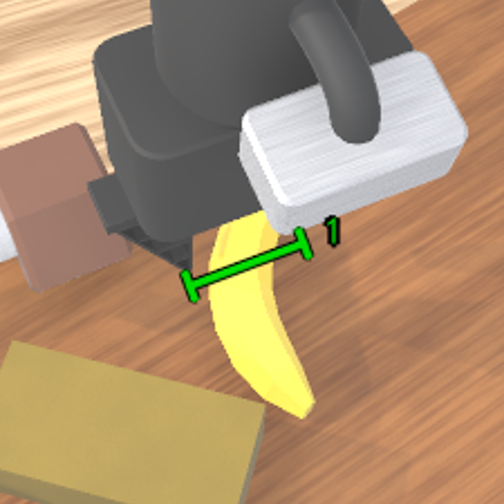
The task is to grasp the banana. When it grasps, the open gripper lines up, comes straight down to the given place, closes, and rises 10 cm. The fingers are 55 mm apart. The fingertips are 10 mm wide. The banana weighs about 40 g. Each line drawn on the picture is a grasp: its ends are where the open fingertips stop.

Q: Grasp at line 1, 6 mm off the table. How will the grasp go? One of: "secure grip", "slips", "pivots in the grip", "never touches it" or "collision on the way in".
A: secure grip
